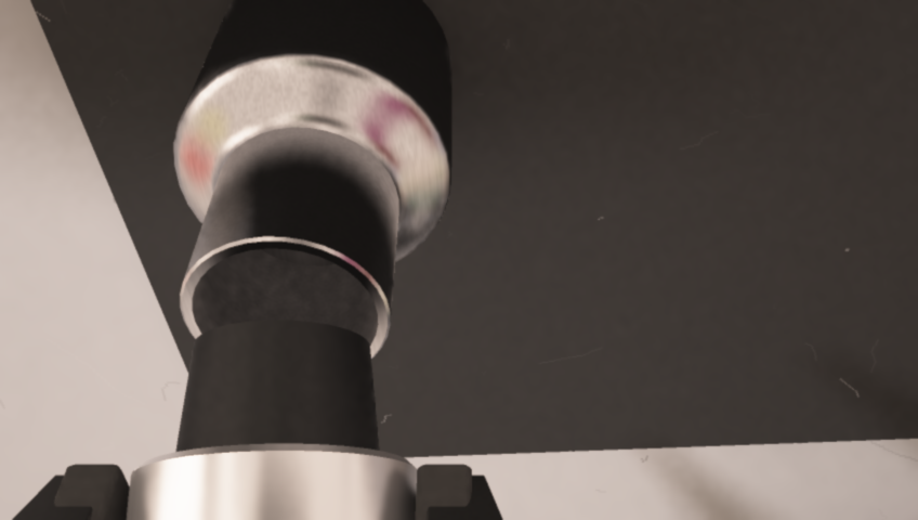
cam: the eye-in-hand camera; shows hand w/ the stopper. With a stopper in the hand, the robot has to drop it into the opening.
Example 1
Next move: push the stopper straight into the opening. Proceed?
No. Tilt the stopper's tail end 8.6° left and 23.3° to the near side, pivoting on its leading end. Move the stopper 0.05 cm left and 0.09 cm to the far side. Then push it straight in.
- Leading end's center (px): (283, 348)
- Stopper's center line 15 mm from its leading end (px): (279, 455)
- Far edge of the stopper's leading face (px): (273, 371)
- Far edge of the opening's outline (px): (274, 375)
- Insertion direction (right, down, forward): [0.00, -0.68, 0.74]
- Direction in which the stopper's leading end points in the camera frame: [-0.04, -0.92, 0.39]
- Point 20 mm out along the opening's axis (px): (263, 428)
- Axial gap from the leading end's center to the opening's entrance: 0.67 cm
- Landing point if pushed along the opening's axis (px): (290, 314)
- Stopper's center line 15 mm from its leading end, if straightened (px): (266, 435)
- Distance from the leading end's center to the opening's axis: 0.11 cm
